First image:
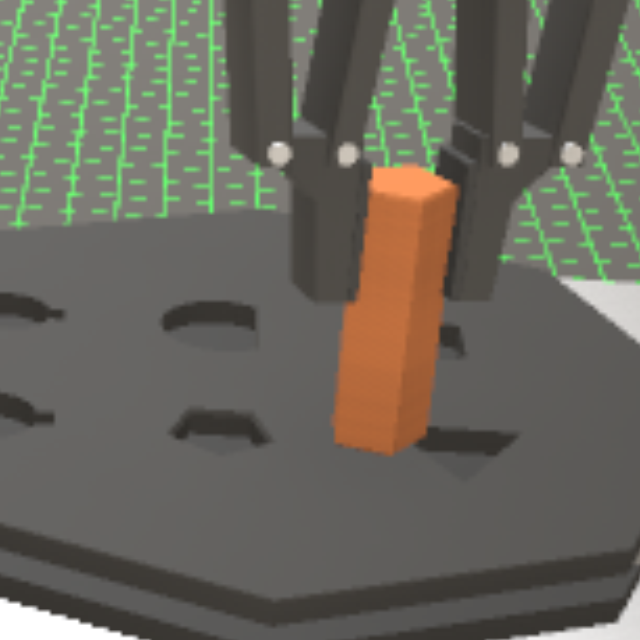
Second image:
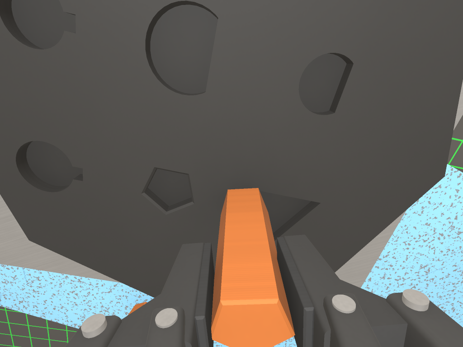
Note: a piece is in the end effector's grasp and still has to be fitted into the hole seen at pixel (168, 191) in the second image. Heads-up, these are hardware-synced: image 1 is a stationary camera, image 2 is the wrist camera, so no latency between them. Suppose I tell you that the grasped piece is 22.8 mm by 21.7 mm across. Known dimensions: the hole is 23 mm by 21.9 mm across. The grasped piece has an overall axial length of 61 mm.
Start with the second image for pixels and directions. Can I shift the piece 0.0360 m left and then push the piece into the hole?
Not yet. Roll the piece 16 degrees clockwise, as seen from its rear end. Then make that move, and guide it straight in.
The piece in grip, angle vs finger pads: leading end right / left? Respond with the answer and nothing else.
right
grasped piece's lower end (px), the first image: x=374, y=434
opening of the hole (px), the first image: x=220, y=430
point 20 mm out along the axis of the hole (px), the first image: x=228, y=351
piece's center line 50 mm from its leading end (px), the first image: x=398, y=230
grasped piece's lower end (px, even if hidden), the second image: x=243, y=206
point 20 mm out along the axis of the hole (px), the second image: x=157, y=214
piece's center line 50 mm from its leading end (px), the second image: x=248, y=292
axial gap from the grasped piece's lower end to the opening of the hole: 0.0013 m
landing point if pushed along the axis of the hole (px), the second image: x=243, y=204
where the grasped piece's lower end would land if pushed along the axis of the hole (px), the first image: x=373, y=439
